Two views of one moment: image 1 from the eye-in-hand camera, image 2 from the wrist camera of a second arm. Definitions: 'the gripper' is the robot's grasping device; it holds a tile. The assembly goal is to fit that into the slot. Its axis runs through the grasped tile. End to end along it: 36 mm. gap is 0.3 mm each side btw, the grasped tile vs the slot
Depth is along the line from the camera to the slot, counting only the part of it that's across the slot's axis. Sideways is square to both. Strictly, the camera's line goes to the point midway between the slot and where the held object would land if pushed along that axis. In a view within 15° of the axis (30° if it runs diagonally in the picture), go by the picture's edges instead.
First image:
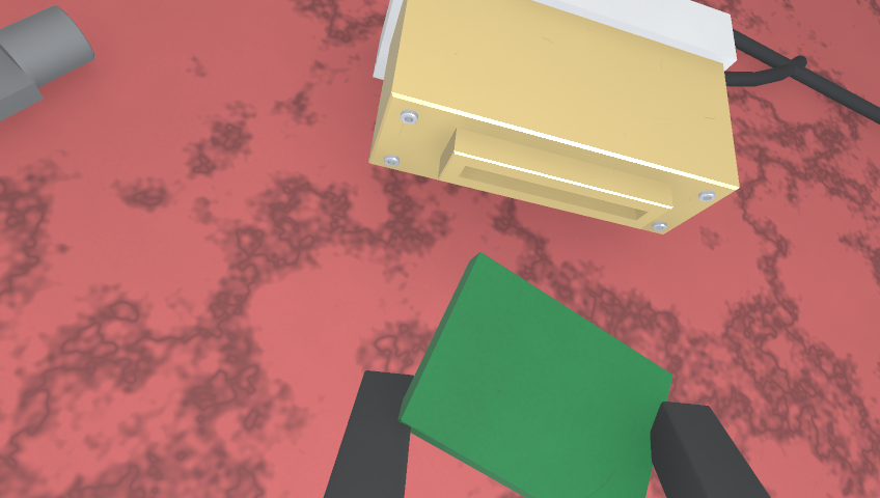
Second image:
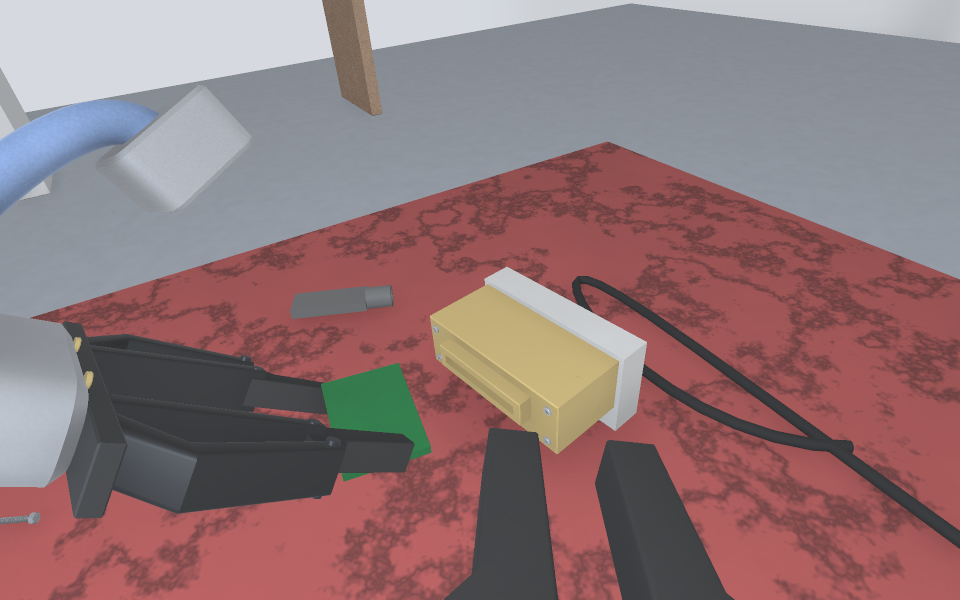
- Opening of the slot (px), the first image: [555, 194]
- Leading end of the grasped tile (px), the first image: [573, 317]
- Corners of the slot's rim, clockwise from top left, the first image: [465, 165], [648, 211], [636, 220], [458, 176]
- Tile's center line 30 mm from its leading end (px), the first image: [526, 455]
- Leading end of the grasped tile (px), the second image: [414, 404]
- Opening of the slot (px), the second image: [477, 383]
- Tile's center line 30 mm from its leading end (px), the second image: [345, 425]
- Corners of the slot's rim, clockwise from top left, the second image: [445, 354], [513, 406], [513, 415], [446, 362]
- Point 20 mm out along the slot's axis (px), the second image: [445, 404]
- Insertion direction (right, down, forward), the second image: [0.75, -0.42, 0.50]
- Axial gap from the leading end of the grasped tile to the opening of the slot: 35 mm
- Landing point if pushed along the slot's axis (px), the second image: [474, 365]
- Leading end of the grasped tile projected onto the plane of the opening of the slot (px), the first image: [574, 172]

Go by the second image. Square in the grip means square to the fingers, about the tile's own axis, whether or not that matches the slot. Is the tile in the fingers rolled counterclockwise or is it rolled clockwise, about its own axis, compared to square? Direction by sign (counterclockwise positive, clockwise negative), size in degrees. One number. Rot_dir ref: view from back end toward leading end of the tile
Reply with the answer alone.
-19

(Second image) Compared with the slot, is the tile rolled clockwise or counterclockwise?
Clockwise

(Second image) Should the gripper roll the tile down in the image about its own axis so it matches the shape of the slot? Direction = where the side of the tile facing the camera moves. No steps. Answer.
No

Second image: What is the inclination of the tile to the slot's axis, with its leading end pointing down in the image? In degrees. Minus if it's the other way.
+16

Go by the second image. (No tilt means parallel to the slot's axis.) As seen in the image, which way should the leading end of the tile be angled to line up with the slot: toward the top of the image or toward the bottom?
top

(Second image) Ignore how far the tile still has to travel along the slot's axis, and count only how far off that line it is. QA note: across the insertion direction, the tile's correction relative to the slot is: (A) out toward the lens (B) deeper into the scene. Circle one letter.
B

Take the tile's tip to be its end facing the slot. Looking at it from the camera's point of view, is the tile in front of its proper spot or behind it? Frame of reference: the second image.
front

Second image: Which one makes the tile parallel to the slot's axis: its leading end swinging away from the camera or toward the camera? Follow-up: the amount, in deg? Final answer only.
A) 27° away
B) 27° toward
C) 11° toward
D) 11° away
D

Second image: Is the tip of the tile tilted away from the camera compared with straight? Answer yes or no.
no
